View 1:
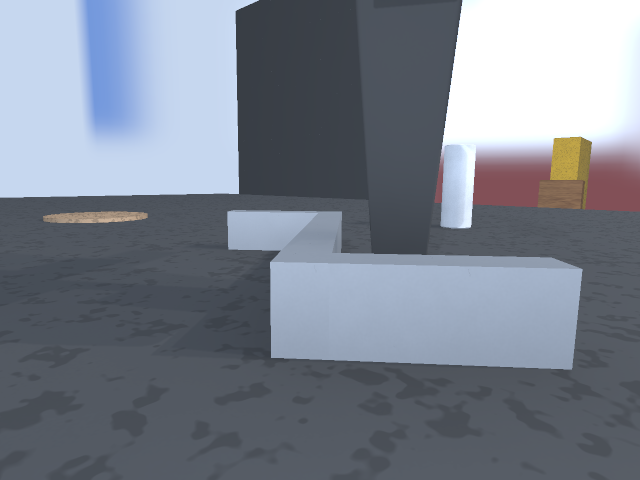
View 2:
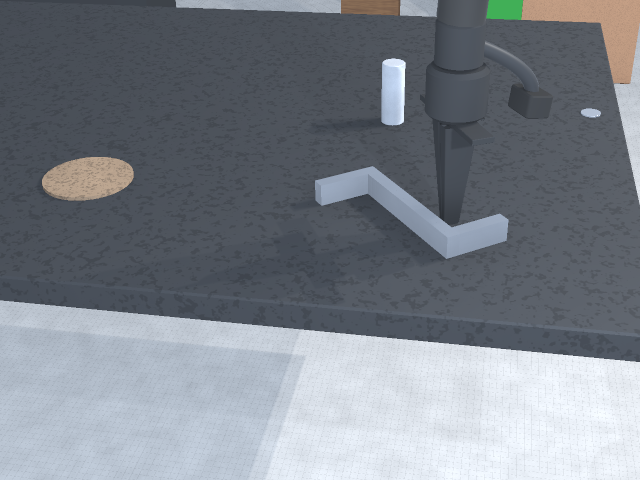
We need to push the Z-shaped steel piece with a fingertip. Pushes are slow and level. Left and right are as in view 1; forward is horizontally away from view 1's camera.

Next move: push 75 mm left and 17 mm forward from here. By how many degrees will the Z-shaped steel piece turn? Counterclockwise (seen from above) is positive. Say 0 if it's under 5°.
-33
